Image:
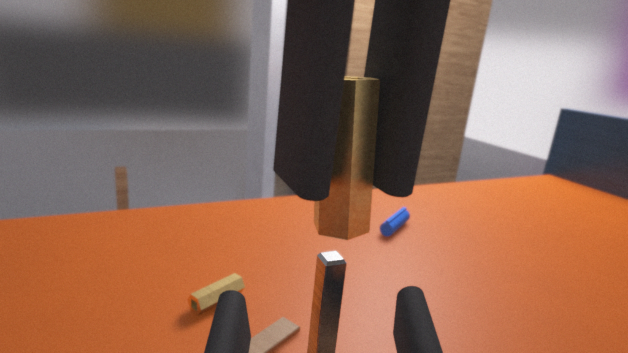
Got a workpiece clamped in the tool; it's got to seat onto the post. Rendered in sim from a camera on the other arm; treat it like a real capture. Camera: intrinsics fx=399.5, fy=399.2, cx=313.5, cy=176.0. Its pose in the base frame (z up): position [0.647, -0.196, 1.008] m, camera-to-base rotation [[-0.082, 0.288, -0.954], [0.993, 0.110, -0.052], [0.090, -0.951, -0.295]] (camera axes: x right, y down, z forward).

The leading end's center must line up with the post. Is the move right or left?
Left
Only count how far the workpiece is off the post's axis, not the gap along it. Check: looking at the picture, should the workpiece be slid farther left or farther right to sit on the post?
Farther left
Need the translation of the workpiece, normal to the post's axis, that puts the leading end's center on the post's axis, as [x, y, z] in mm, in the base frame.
[-0.1, -1.5, 0.0]
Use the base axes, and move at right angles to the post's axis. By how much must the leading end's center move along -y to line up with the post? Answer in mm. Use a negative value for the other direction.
1.5
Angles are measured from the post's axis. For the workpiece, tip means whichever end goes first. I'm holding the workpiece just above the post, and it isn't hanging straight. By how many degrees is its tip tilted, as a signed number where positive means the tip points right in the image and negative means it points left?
3.8°
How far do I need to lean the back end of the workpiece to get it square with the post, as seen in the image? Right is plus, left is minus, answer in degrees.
3.8°
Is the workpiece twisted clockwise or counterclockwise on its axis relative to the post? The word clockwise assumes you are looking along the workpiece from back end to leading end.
Clockwise
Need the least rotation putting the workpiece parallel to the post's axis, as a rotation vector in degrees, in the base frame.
[-4, 0, 0]
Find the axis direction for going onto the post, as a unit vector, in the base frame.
[0.00, 0.00, -1.00]
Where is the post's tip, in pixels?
(332, 256)
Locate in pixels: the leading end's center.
(340, 228)
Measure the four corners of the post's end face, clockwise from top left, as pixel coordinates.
(319, 252), (336, 250), (345, 259), (327, 261)
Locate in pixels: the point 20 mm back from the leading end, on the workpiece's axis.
(344, 154)
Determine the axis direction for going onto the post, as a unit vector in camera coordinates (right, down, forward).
[-0.09, 0.95, 0.29]
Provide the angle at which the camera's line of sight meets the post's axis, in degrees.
61.9
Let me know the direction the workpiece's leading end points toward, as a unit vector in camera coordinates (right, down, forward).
[-0.02, 0.96, 0.29]
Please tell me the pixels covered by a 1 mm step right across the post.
3.7
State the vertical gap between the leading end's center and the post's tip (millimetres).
8.5
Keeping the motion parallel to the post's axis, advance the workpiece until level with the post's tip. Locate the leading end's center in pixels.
(337, 256)
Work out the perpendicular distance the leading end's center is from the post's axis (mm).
1.5
